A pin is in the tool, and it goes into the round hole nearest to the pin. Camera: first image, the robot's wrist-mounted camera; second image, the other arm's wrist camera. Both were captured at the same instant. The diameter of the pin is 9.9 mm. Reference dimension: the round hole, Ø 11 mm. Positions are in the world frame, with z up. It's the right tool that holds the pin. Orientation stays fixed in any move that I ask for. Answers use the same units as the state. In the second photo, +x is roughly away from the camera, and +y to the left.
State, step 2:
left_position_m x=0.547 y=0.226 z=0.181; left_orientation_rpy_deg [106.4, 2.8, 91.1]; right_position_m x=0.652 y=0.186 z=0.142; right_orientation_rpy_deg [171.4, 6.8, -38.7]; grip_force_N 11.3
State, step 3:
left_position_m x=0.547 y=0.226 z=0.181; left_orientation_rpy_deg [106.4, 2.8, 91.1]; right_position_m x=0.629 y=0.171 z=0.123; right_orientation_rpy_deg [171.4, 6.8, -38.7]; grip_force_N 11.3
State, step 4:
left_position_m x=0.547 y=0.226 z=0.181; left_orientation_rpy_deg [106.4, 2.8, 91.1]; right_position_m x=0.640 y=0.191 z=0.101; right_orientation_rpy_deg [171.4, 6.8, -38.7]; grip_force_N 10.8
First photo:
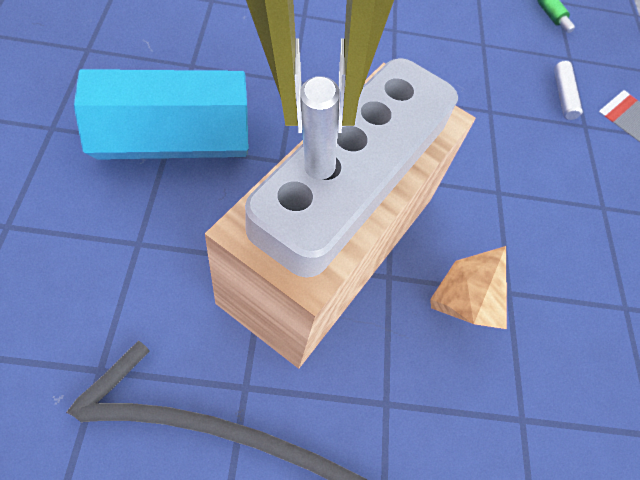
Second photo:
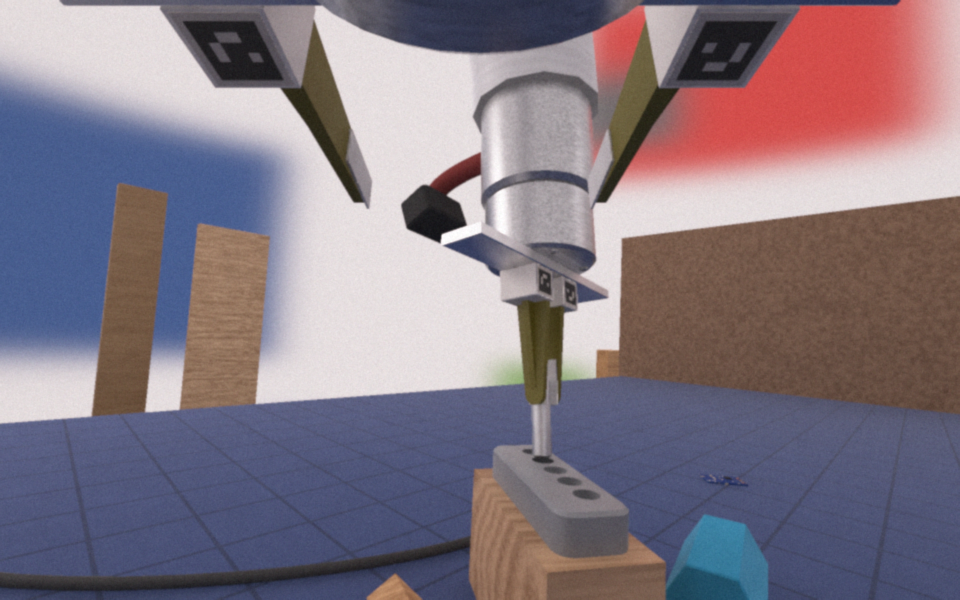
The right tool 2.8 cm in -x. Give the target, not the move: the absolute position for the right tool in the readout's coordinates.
x=0.612 y=0.191 z=0.101
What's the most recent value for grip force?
10.8 N
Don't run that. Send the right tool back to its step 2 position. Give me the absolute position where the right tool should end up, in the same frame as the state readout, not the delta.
x=0.652 y=0.186 z=0.142
